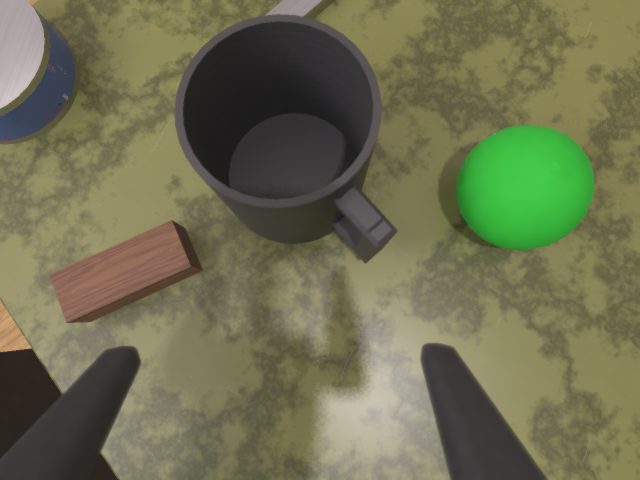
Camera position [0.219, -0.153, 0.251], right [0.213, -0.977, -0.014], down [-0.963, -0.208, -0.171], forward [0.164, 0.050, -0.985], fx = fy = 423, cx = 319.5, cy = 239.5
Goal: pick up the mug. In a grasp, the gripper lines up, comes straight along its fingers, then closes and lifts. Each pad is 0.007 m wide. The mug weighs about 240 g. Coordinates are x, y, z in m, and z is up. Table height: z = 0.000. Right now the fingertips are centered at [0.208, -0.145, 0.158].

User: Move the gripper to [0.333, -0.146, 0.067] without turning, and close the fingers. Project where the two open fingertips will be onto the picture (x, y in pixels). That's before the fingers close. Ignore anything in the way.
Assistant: [299, 72] and [427, 70]

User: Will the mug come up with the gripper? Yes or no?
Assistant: Yes

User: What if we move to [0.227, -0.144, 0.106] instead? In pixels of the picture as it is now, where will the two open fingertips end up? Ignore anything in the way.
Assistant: [218, 286] and [393, 284]

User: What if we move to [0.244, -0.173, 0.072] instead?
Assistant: [315, 266] and [456, 264]
